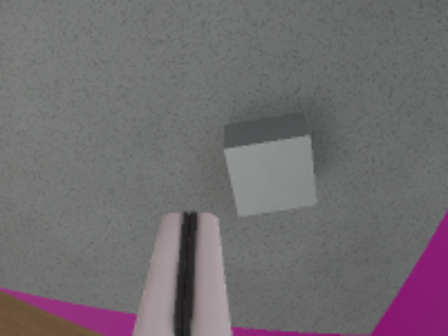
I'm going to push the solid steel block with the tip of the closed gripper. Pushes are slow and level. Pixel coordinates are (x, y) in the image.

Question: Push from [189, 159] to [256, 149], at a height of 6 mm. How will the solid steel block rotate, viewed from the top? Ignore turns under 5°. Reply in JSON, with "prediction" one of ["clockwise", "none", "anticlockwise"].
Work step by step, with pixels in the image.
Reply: In the image, it goes mostly right.
The center of mass is at [270, 165]. Projected to the push's height, it's at [270, 160].
The push's line passes above the center of mass.
Pushing right, above the center of mass, turns it clockwise.
Answer: {"prediction": "clockwise"}
